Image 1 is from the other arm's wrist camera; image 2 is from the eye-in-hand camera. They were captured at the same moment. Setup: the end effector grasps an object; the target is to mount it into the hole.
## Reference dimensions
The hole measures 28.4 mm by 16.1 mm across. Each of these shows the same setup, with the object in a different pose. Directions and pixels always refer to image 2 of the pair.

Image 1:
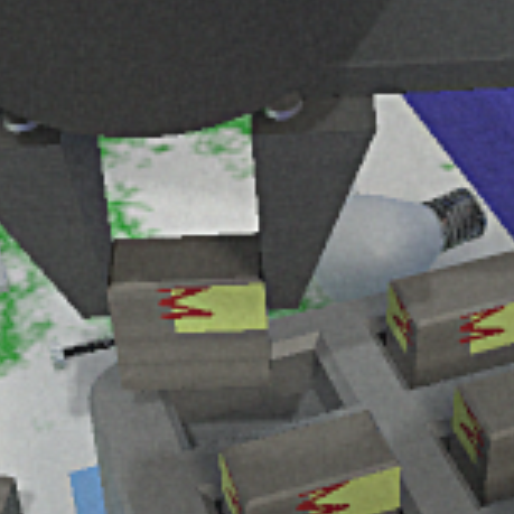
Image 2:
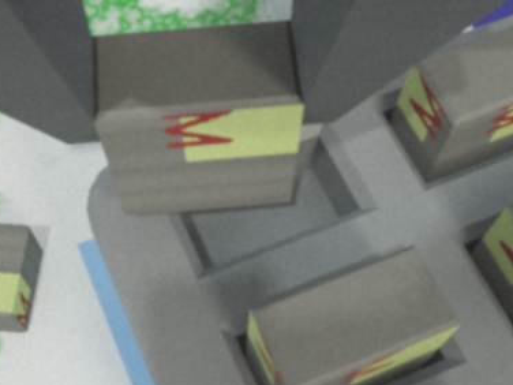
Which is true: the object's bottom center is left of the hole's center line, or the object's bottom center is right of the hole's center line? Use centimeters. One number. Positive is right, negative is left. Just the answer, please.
-0.97

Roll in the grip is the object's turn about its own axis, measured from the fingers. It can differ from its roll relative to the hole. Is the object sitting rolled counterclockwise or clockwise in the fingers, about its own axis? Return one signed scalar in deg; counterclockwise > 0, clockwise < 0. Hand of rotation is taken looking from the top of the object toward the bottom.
0

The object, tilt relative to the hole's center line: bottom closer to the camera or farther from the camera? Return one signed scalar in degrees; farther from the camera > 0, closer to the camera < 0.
0

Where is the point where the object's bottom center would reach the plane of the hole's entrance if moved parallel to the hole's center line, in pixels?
[205, 193]

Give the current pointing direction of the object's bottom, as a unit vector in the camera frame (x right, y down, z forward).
[0.01, 0.34, 0.94]

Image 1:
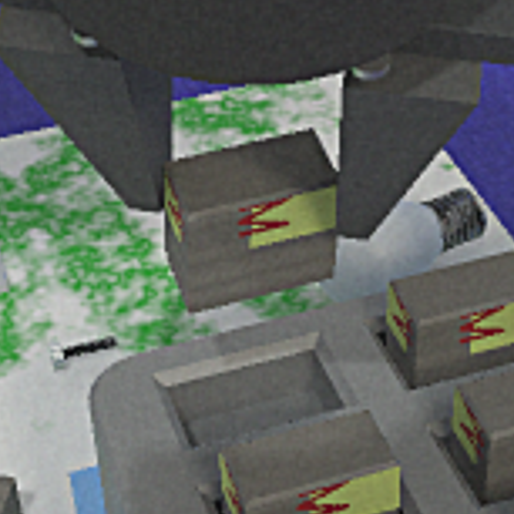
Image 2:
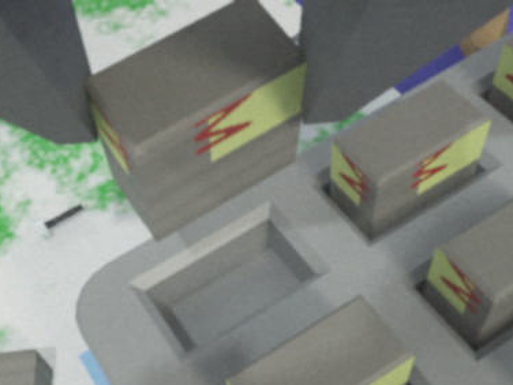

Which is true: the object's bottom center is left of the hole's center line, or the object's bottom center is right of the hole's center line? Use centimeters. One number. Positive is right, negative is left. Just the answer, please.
-0.03

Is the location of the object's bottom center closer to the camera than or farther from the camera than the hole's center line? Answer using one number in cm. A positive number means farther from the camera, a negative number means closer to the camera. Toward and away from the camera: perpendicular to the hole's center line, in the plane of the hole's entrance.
0.48

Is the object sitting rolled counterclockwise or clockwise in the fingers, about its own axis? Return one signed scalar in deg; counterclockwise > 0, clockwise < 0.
28

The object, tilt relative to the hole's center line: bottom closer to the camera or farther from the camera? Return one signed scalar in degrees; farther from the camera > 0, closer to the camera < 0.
10

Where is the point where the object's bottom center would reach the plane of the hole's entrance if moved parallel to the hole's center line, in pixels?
[222, 255]

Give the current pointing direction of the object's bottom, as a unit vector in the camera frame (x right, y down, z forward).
[0.01, 0.32, 0.95]

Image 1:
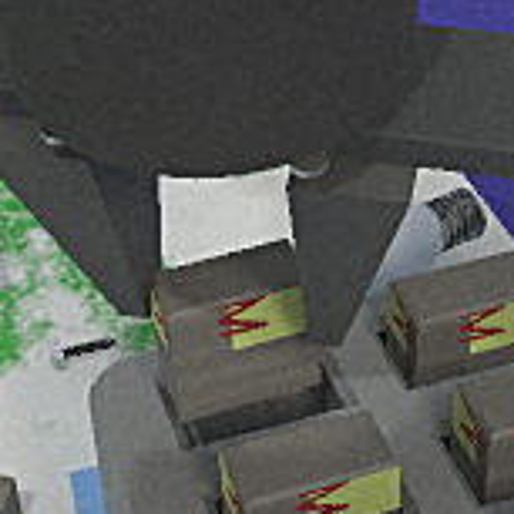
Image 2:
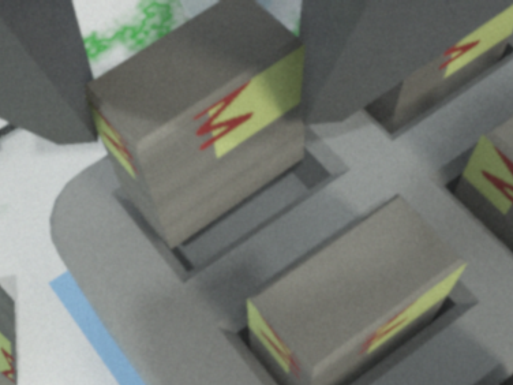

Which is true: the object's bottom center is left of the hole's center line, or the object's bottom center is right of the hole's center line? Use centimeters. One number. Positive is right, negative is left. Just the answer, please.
-0.26

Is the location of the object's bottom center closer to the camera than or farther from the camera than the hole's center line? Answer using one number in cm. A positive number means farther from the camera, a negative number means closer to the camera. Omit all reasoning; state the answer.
0.05

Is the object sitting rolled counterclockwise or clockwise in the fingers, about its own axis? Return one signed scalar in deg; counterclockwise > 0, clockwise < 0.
32

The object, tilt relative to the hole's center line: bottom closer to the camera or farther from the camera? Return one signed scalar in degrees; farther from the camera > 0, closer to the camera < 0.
-2

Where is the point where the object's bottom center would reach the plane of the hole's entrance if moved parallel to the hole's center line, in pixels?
[214, 180]

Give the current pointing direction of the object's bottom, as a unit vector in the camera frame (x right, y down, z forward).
[0.09, 0.38, 0.92]

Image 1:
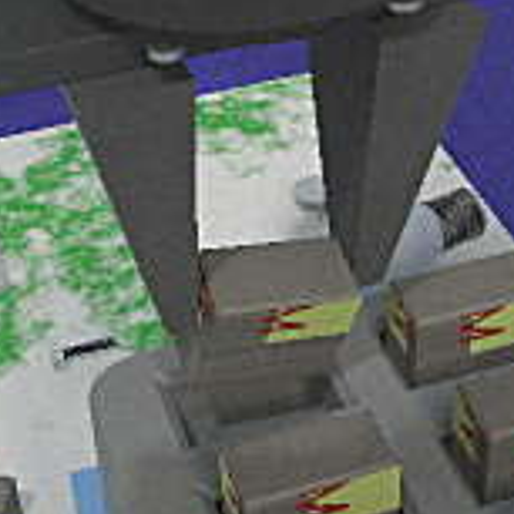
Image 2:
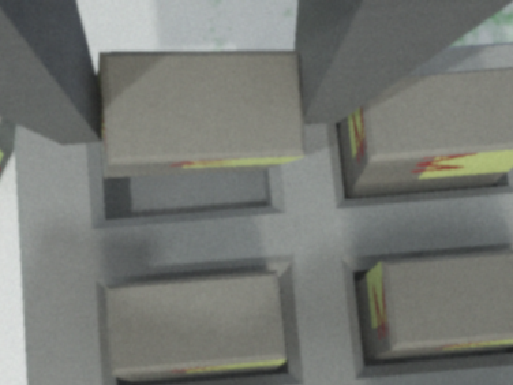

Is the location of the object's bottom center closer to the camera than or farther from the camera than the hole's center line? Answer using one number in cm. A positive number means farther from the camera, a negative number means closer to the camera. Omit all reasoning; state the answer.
0.28

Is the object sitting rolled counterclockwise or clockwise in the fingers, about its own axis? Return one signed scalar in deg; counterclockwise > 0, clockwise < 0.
-2

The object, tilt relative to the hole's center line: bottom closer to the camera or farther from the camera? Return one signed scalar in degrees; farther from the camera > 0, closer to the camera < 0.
17

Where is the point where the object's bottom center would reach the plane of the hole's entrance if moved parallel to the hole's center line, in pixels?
[182, 147]

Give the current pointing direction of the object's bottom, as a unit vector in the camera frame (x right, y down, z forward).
[-0.21, -0.15, 0.97]

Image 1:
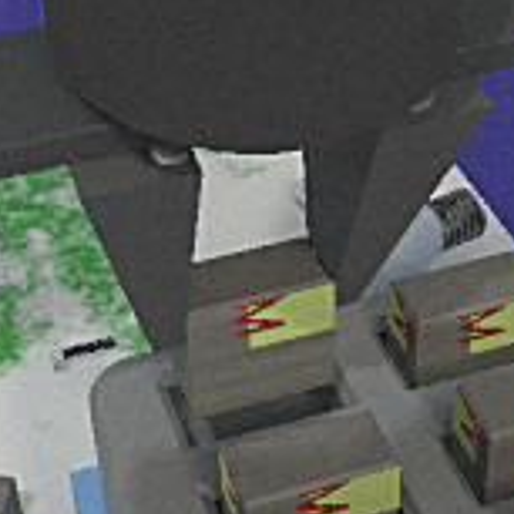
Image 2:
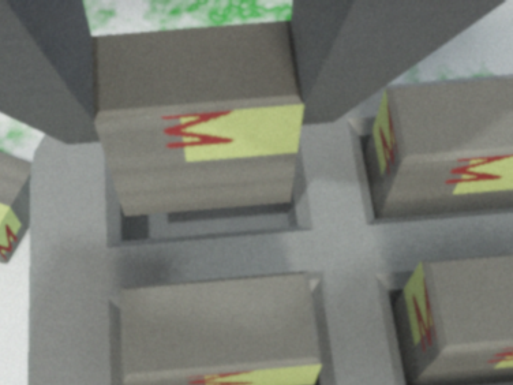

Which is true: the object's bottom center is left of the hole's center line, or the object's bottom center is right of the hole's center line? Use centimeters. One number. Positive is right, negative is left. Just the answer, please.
0.00

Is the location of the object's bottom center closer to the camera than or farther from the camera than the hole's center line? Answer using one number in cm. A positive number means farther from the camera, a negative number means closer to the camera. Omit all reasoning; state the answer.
0.00

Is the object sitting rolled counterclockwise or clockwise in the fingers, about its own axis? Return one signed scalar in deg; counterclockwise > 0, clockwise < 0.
0

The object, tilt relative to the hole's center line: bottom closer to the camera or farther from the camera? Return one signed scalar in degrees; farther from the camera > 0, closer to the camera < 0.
0

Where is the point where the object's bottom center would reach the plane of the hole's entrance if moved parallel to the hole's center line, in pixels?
[205, 183]

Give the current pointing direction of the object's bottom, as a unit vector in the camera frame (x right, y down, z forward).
[0.01, 0.34, 0.94]

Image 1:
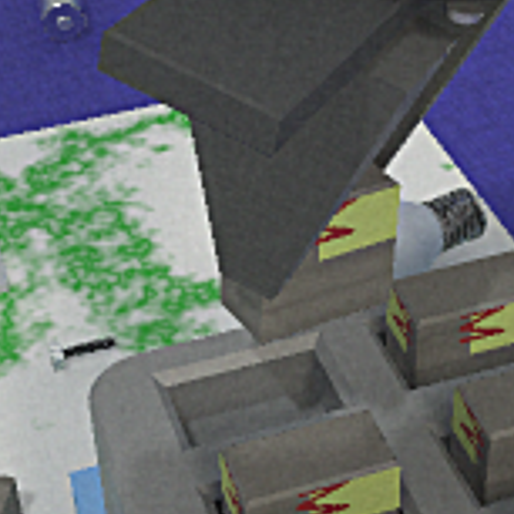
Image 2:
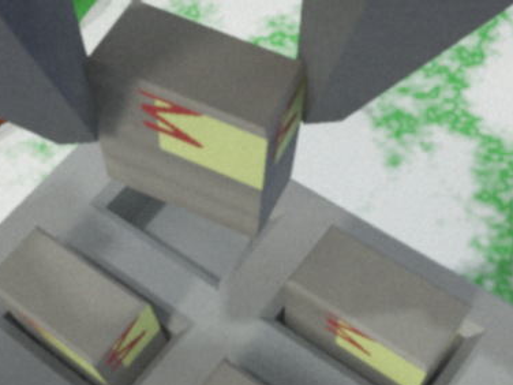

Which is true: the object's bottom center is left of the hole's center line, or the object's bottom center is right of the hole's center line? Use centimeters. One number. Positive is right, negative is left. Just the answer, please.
0.37

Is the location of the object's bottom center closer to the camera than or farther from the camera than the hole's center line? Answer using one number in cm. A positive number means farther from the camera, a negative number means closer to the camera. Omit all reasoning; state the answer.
-0.86

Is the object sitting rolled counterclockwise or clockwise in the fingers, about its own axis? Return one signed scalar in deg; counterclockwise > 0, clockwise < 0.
-31

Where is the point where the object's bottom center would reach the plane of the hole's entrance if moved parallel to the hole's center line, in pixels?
[213, 241]

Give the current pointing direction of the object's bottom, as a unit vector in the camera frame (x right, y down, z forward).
[-0.02, 0.40, 0.92]
